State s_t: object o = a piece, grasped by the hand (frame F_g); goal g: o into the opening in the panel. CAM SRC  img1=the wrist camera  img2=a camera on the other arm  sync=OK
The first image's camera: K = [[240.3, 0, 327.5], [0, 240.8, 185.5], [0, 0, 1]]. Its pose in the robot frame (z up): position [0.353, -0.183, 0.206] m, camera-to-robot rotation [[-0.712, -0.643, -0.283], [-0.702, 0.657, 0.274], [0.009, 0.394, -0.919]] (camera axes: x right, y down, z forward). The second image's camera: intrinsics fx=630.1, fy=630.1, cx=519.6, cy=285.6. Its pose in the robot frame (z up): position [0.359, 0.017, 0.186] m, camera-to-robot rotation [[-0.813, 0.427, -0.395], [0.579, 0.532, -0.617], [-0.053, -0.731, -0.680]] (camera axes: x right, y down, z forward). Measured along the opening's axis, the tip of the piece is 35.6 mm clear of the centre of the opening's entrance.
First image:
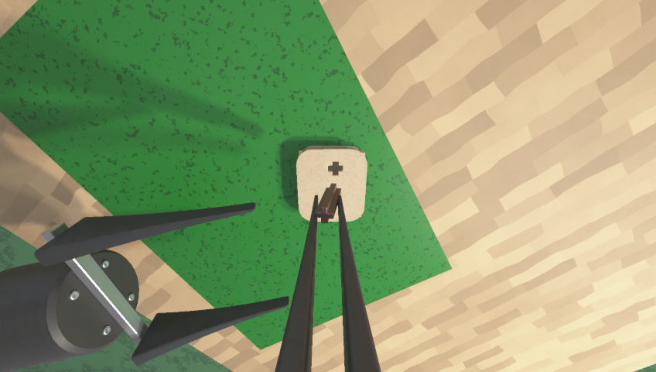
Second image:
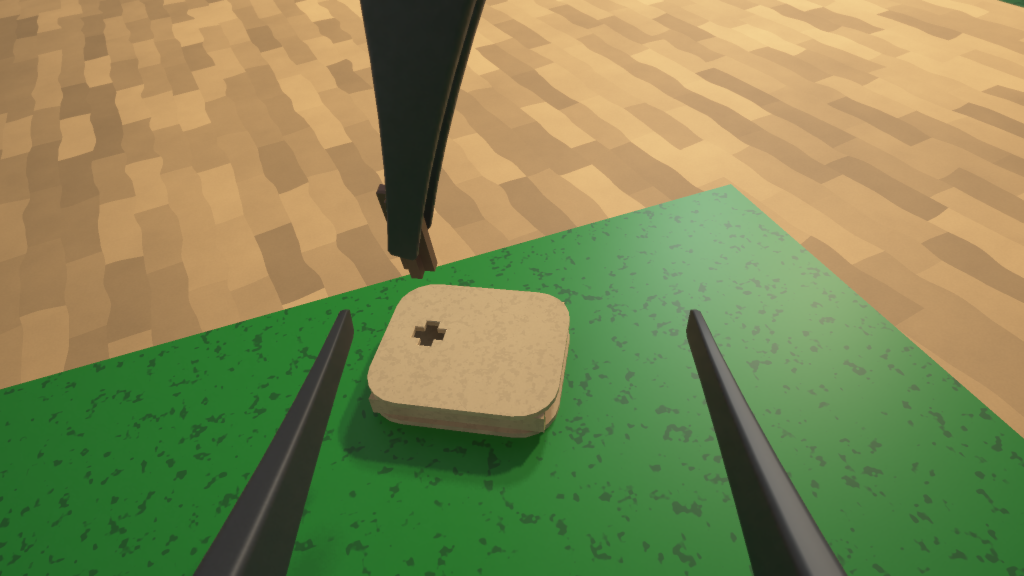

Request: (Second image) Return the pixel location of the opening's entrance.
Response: x=428, y=333
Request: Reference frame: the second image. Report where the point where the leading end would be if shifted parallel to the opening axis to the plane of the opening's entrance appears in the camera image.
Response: x=436, y=338
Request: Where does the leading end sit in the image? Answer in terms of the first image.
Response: x=333, y=189
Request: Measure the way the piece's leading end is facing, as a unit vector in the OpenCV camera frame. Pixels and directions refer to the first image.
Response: [0.18, -0.39, 0.90]
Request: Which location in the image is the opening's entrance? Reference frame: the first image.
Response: x=335, y=168
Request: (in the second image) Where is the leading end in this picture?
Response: x=421, y=267
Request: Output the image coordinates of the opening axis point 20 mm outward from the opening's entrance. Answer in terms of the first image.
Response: x=336, y=177
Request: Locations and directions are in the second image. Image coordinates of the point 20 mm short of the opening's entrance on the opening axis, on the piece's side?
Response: x=420, y=295
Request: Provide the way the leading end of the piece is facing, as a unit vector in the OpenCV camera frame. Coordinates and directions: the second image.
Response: [0.08, 0.59, 0.80]
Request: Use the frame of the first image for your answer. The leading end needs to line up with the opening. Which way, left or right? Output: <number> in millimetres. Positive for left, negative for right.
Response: -2.7
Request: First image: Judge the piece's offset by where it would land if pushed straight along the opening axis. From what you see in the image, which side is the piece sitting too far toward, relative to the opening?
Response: The left
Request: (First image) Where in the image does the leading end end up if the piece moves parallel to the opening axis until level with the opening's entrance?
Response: x=332, y=172
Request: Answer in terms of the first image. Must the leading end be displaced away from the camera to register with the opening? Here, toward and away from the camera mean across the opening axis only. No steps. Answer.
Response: no
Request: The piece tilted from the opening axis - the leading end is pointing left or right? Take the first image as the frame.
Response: right
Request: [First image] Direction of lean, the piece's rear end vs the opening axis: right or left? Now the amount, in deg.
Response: 10.8° left
